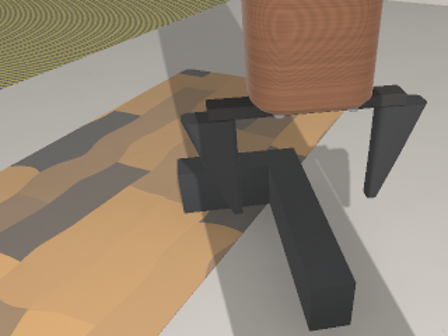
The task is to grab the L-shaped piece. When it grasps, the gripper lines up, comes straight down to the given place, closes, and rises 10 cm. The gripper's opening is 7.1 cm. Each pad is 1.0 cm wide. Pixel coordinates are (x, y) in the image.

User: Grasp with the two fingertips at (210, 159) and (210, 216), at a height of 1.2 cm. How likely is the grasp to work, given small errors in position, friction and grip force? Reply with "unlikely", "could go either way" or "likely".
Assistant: likely
